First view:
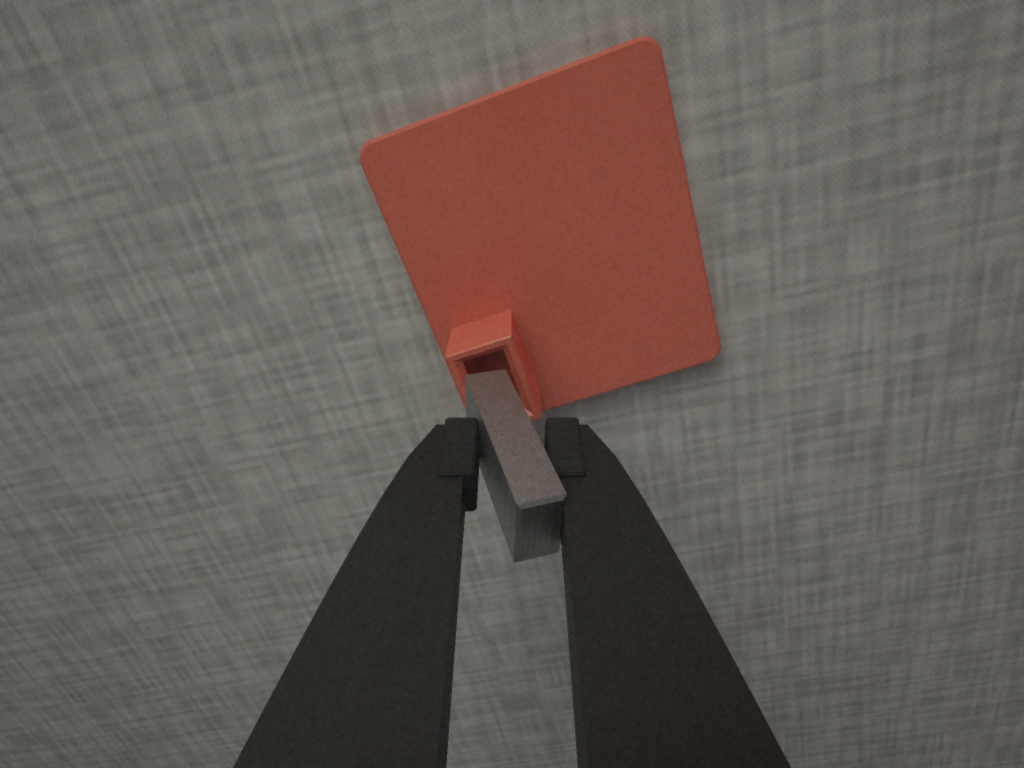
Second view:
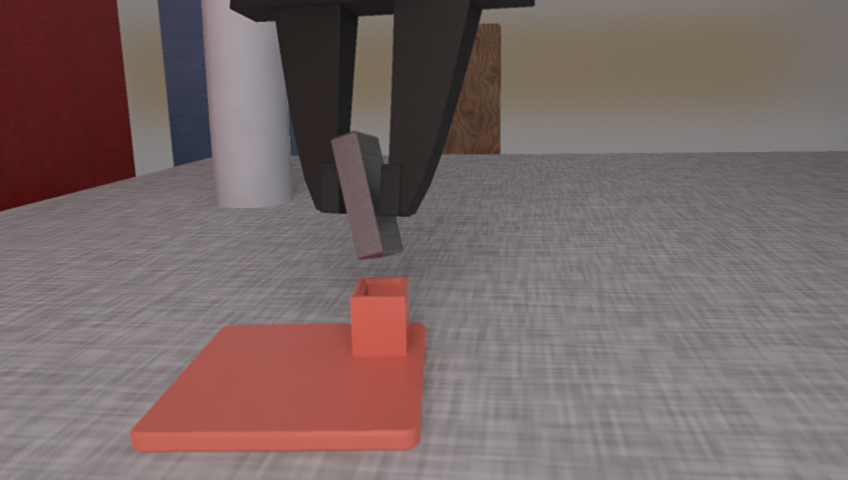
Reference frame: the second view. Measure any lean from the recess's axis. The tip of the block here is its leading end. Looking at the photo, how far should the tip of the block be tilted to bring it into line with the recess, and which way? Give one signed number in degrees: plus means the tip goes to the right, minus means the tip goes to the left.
-11°
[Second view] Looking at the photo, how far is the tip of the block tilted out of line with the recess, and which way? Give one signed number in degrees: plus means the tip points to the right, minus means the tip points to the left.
11°
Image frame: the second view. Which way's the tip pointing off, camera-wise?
Toward the camera.
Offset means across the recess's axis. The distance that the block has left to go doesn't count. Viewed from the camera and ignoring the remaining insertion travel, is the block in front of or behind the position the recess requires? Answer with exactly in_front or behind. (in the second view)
in_front
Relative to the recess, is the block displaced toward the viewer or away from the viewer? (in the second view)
Toward the viewer
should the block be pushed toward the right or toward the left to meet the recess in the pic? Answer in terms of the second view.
toward the left
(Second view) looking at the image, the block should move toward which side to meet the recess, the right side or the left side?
the left side
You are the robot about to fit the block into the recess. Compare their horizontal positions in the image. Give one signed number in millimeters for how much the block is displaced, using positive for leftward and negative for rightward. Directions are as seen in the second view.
-1 mm
